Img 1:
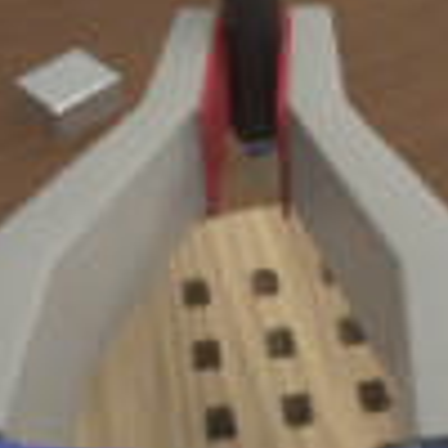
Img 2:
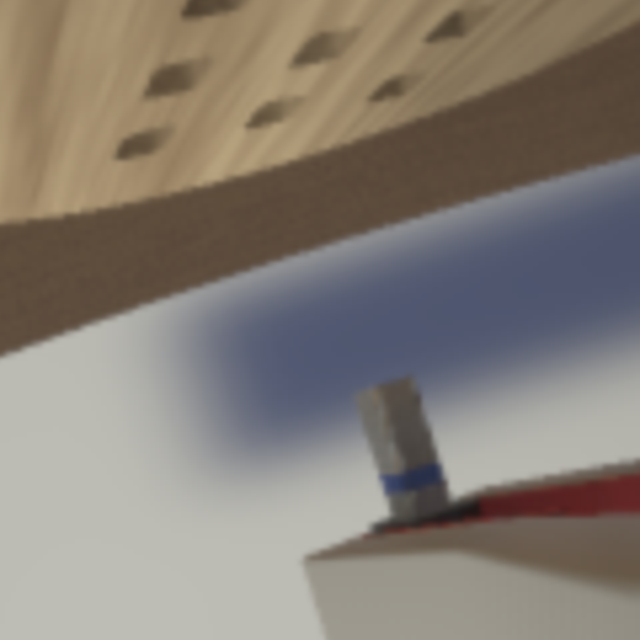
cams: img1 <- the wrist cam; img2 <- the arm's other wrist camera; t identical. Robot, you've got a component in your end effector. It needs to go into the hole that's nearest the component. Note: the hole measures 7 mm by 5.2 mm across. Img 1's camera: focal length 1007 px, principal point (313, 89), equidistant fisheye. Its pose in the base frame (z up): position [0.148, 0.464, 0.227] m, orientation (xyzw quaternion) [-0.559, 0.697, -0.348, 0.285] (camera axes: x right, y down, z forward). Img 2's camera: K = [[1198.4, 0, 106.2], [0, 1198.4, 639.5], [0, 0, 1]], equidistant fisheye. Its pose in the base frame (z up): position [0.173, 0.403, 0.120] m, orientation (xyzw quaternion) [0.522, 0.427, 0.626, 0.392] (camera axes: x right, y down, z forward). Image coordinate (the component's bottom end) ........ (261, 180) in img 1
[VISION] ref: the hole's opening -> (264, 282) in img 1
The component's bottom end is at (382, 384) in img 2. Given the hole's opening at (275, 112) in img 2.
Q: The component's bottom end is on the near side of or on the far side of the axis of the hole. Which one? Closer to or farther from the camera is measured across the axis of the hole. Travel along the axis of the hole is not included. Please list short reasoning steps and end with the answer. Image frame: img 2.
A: Img 2: tip at (382, 384), hole at (275, 112)
Img 1: tip at (261, 180), hole at (264, 282)
Let g be the gap along the axis, d the offset away from img 2's camera, and s the offset to the right in img 2
s ≈ 0.8 mm
In img 2 it looks 25.8 mm out along the axis: 0.96 g + 0.28 d = 25.8
In img 1 it looks 0.5 mm across the axis (right is positive): -0.52 d - 0.86 s = 0.5
Solving: g = 27.5 mm, d = -2.3 mm
Final answer: Near side
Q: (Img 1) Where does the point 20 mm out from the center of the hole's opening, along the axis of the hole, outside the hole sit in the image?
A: (260, 204)
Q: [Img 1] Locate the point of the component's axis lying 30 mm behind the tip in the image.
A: (251, 25)
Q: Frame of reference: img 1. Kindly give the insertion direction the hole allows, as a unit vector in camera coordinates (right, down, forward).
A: [0.01, 0.80, 0.59]
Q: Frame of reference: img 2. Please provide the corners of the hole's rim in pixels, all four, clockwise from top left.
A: (260, 104), (311, 92), (289, 120), (240, 131)
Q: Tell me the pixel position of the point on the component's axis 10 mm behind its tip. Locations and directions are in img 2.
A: (416, 491)
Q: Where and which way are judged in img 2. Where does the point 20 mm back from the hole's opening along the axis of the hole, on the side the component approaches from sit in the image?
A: (348, 310)
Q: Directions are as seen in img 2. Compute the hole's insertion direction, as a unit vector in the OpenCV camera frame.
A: [-0.32, -0.94, -0.09]
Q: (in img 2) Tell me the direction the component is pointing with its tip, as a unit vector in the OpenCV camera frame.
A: [-0.32, -0.94, -0.13]
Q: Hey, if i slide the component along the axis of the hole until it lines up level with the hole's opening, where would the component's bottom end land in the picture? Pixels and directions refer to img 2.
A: (280, 103)
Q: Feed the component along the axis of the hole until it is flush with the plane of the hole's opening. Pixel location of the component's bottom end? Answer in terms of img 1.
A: (268, 291)
